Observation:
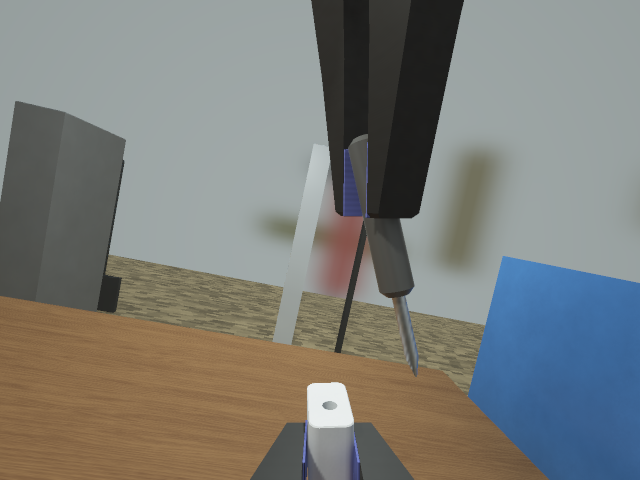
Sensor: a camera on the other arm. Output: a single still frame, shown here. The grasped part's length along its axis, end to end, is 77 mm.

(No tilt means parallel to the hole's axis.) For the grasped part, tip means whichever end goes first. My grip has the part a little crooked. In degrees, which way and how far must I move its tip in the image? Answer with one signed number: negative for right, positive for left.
14°
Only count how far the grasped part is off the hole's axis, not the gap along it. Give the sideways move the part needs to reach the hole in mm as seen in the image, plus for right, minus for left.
-27.1 mm
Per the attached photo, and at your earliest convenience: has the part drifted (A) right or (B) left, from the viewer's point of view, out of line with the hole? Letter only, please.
A
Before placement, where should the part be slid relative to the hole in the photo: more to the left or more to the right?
It should be slid more to the left.
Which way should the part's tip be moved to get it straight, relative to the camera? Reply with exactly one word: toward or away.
away
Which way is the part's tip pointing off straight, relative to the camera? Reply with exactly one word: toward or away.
toward
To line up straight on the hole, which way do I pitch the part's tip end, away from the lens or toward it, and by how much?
Away from the lens, 5°
